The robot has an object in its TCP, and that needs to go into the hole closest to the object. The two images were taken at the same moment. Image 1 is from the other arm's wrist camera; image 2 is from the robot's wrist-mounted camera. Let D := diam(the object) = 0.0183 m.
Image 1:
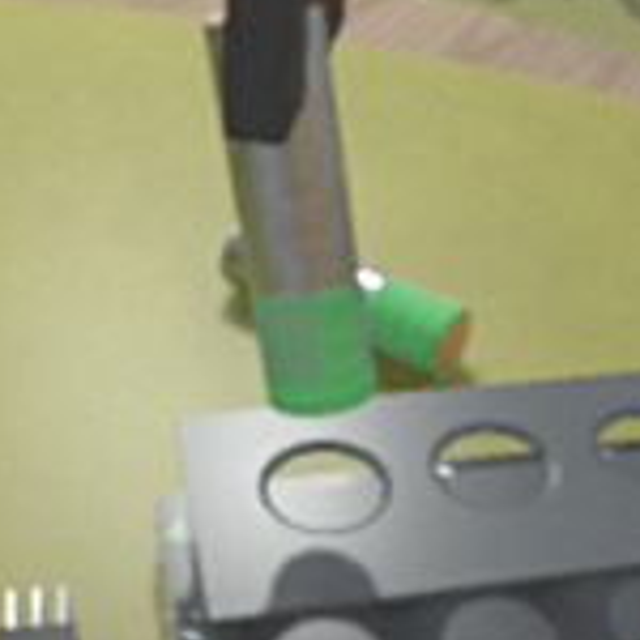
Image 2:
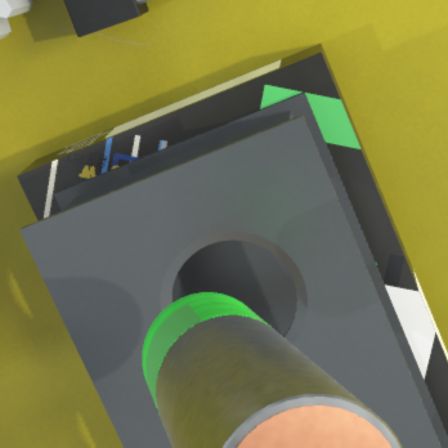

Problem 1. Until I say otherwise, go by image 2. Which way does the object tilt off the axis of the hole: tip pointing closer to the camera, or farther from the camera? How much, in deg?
15° farther
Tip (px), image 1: (322, 395)
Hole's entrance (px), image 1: (325, 484)
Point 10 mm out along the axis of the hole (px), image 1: (326, 444)
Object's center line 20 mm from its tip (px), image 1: (305, 284)
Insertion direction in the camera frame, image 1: [0.02, 0.65, 0.76]
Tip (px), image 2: (205, 355)
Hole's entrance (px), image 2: (233, 302)
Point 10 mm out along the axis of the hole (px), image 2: (228, 324)
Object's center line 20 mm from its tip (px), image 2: (227, 385)
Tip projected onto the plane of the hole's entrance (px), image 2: (219, 299)
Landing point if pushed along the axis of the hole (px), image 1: (320, 493)
